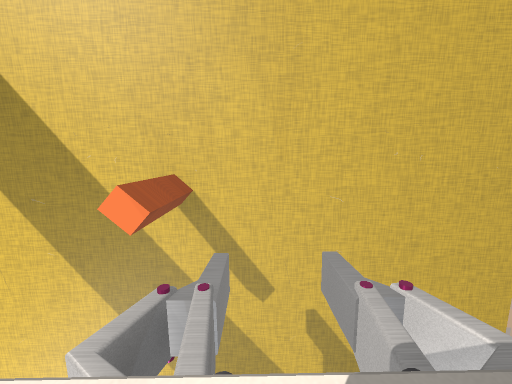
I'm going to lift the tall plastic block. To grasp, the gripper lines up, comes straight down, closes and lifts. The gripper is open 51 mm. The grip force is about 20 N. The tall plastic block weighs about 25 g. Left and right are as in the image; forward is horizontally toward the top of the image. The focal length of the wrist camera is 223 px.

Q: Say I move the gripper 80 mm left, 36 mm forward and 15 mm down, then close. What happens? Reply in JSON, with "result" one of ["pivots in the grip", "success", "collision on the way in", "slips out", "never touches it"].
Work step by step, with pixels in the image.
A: Open fingertips: [96, 204] and [182, 202]
Their height above the table: 62 mm
Way in: clear.
The fingers overlap it by 19 mm from their tips.
Width at the pads: 26 mm
Once gripped, the pads press on it head-on.
Weight: about 25 g
Center of mass: [157, 197], 0 mm horizontally from the middle of where it's gripped
The pads can hold that.
Answer: {"result": "success"}
